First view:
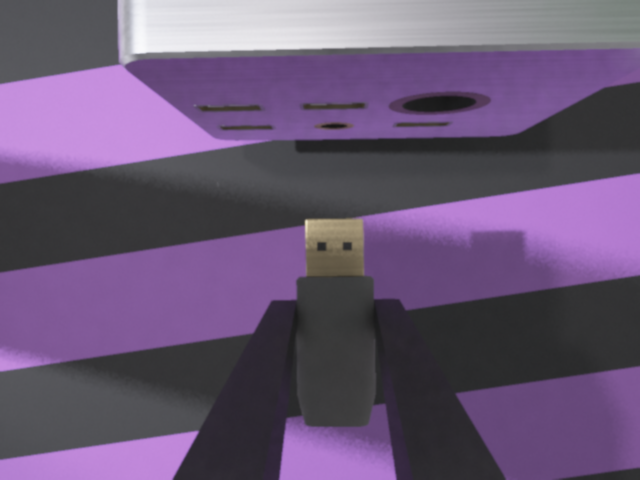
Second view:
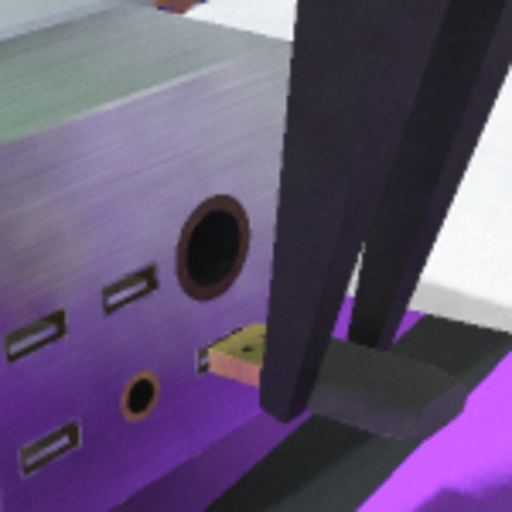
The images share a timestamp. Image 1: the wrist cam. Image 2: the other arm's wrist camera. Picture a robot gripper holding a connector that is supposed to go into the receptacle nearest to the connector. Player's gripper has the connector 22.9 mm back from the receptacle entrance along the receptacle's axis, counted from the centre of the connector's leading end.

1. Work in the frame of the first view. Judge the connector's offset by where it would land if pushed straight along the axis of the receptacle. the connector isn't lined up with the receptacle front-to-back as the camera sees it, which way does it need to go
forward, toward the camera

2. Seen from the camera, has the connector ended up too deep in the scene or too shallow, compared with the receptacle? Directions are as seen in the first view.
Too deep

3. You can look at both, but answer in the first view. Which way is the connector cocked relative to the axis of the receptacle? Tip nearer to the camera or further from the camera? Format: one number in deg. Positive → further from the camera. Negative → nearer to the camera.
2

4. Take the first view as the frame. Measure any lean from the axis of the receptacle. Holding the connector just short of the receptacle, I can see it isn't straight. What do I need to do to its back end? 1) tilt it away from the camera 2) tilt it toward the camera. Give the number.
1

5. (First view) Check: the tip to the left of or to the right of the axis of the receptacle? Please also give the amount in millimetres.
0 mm

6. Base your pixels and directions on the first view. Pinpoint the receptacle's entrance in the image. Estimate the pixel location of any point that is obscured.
[333, 106]

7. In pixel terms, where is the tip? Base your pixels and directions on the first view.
[334, 219]

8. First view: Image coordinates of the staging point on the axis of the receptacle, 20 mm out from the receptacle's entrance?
[335, 204]

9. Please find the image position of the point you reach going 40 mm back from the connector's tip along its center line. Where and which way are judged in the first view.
[336, 411]

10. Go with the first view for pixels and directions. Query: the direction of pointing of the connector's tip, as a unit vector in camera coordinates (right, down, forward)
[-0.01, -1.00, 0.03]

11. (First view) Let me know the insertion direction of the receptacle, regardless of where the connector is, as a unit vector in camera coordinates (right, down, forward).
[-0.01, -1.00, -0.01]

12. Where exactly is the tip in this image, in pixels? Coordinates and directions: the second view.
[233, 346]

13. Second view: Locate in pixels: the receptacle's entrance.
[130, 289]

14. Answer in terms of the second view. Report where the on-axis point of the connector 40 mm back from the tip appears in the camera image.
[430, 407]

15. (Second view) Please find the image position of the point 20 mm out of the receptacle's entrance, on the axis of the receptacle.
[219, 319]

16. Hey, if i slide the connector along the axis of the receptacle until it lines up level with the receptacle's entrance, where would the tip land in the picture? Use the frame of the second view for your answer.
[131, 311]

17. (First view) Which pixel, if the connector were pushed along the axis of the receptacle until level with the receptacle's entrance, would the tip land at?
[332, 110]

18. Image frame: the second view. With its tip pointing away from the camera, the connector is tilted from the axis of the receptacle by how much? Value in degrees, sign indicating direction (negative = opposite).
1

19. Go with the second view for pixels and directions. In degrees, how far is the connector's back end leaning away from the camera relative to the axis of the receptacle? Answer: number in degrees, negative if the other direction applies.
-1
